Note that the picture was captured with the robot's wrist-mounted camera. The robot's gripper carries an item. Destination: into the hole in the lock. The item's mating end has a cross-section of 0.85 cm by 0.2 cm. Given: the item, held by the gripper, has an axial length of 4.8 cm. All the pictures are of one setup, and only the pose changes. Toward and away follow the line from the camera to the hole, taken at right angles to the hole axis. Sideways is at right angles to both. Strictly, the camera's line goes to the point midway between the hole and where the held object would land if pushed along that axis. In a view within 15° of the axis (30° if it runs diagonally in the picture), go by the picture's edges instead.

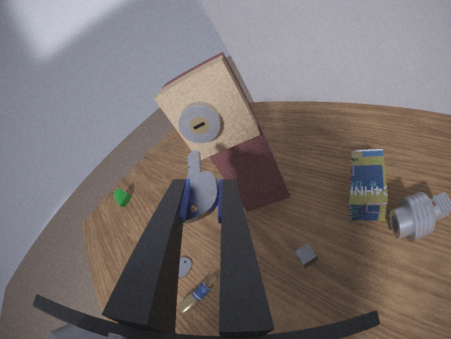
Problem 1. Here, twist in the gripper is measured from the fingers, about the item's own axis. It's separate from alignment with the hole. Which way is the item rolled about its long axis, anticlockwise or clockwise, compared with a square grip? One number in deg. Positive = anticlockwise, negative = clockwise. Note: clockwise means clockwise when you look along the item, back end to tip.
29
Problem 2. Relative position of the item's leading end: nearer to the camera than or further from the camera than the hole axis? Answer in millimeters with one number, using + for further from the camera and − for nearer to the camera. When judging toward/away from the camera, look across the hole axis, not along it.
1.4
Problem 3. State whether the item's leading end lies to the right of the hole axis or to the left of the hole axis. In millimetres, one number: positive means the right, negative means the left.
0.0
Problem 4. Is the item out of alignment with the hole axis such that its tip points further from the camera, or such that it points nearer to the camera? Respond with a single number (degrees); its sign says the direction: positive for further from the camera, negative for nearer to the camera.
-3
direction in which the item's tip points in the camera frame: [-0.13, -0.70, 0.70]
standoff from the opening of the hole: 31.6 mm

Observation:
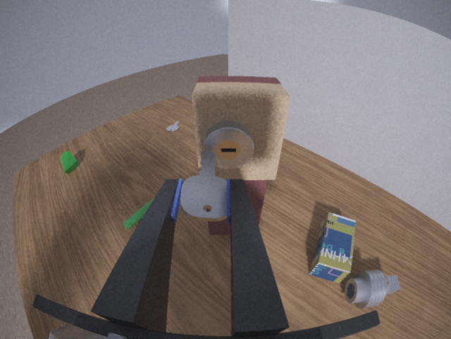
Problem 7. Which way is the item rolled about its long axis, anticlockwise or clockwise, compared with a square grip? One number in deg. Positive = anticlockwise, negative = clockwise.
-9
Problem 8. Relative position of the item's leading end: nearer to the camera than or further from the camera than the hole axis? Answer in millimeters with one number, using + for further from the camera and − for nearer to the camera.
0.0
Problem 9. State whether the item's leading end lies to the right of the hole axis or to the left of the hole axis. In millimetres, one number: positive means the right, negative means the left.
-13.1
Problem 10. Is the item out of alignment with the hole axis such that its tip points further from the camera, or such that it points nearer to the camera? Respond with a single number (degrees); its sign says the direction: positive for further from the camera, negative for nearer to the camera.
-6
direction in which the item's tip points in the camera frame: [-0.06, -0.71, 0.70]
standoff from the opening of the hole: 2.1 mm

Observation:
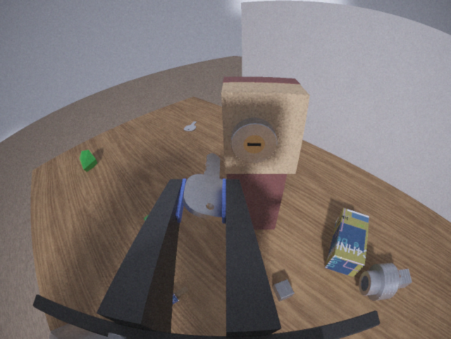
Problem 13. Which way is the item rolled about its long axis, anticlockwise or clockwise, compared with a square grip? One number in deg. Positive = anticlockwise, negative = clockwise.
-19
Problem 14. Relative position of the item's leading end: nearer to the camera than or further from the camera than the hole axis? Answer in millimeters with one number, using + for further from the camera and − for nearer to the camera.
-0.7
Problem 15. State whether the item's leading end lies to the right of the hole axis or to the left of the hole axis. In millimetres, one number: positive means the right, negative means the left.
-26.3
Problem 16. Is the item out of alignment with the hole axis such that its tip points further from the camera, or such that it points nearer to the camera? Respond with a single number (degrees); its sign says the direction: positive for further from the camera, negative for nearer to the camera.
-1
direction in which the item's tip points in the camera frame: [0.00, -0.64, 0.77]
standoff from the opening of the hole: 13.9 mm

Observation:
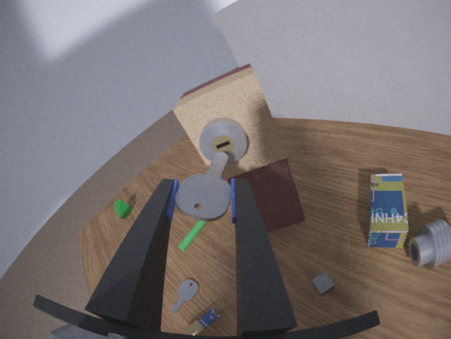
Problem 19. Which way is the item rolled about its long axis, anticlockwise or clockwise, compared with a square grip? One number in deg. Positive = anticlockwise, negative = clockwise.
-5
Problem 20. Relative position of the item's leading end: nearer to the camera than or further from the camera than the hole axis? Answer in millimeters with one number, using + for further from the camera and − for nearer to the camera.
0.1
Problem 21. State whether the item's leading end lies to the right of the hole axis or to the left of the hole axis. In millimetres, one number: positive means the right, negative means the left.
0.2
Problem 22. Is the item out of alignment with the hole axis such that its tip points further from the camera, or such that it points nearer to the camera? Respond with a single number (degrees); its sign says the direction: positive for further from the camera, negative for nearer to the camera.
-8
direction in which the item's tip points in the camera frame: [0.26, -0.66, 0.71]
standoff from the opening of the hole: 10.5 mm

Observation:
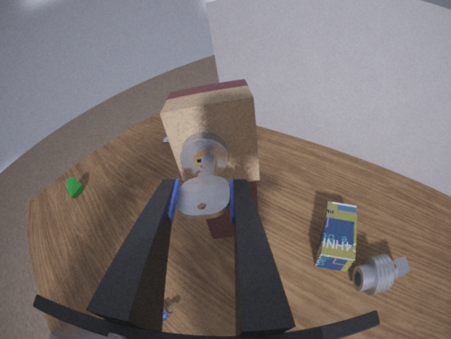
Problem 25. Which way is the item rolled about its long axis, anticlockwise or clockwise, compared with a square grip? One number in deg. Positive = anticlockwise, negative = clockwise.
7
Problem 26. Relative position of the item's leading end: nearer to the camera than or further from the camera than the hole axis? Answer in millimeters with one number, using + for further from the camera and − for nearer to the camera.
-5.9
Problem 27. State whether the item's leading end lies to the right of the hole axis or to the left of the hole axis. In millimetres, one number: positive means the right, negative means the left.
2.4
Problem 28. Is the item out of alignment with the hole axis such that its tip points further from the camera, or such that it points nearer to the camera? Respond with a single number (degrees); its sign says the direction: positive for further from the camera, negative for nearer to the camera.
0
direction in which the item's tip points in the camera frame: [0.00, -0.64, 0.77]
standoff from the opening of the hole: 2.4 mm

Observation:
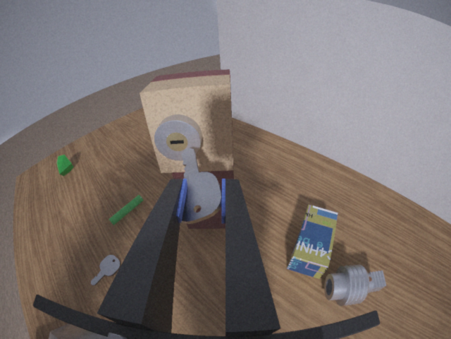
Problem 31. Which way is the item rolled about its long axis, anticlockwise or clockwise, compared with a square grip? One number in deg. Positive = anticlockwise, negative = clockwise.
17
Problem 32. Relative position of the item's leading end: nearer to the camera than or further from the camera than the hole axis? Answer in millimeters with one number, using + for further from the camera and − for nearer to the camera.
-3.8
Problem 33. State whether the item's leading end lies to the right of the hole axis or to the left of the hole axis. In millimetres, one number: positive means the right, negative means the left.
7.7
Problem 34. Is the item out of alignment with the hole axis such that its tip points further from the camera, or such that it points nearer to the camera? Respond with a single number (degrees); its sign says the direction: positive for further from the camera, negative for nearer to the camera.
-4
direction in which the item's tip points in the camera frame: [-0.24, -0.74, 0.63]
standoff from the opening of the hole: 9.9 mm

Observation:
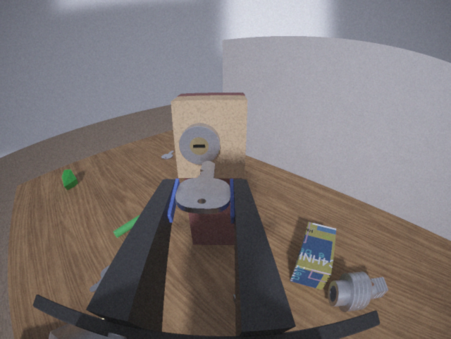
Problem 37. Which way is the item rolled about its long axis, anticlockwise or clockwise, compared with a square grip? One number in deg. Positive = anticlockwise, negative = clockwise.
-2
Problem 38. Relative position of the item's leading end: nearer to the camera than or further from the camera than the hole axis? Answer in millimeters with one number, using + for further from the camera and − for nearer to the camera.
-2.5
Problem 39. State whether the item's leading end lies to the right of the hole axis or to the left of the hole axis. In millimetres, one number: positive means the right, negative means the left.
8.8
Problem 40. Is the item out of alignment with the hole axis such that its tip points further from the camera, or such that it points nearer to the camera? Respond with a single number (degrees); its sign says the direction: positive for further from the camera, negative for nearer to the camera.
0
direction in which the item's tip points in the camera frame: [0.00, -0.47, 0.88]
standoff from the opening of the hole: 28.4 mm

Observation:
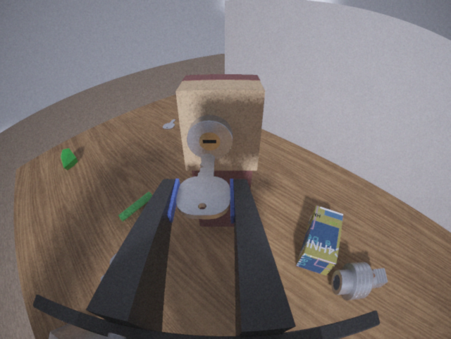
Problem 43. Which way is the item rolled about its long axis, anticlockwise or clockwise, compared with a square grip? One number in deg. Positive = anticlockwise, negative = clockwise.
0
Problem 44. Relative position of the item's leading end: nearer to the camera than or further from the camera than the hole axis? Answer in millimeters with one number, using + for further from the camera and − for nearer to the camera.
0.0
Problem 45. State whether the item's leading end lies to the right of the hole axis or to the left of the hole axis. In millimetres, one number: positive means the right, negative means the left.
0.0
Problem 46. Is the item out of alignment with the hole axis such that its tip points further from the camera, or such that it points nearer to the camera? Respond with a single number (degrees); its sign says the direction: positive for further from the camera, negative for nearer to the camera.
0
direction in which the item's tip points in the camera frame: [0.00, -0.64, 0.77]
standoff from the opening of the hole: 15.3 mm
